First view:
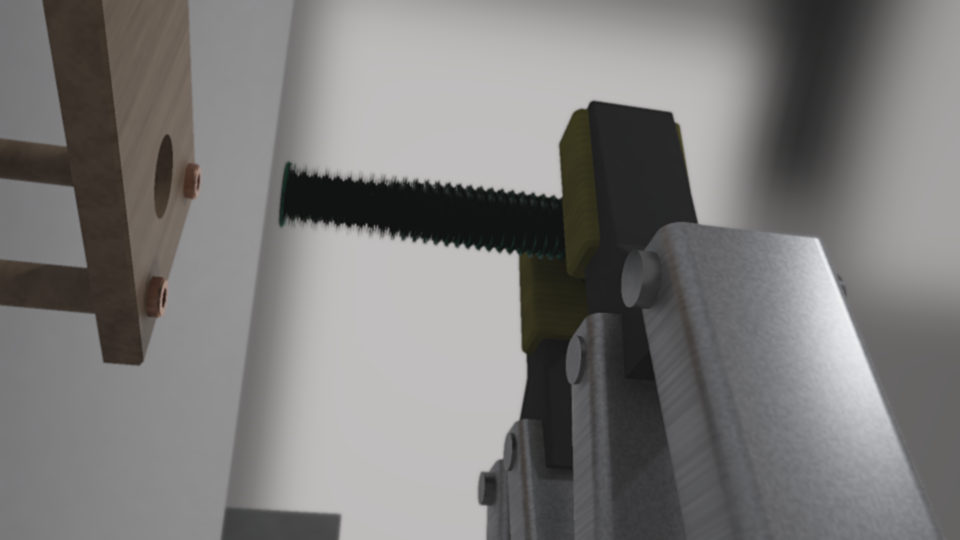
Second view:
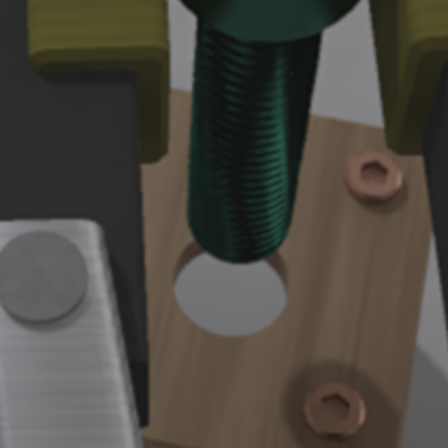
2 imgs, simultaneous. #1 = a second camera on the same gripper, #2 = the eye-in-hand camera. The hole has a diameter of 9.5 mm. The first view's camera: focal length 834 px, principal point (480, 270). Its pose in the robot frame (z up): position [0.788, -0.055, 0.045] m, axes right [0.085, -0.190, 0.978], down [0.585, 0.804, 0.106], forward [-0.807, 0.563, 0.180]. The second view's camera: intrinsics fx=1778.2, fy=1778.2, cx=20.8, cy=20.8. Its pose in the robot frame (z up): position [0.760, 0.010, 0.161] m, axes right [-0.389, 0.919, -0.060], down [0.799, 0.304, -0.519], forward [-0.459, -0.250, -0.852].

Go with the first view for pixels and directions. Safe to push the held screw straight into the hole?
Yes. It's lined up and straight, so slide it straight in.
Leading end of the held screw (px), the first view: (282, 194)
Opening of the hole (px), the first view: (163, 176)
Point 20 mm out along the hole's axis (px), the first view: (344, 198)
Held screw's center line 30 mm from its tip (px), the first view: (536, 225)
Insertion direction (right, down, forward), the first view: [-0.98, -0.11, -0.18]
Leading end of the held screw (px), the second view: (238, 218)
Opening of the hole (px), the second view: (231, 281)
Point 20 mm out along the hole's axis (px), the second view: (242, 171)
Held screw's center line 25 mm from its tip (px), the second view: (256, 51)
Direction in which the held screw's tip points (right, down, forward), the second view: [0.06, 0.52, 0.85]
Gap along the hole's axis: 13.0 mm
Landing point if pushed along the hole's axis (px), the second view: (231, 286)
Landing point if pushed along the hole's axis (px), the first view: (163, 180)
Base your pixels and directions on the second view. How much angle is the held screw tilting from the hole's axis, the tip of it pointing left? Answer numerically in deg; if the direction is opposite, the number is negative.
0
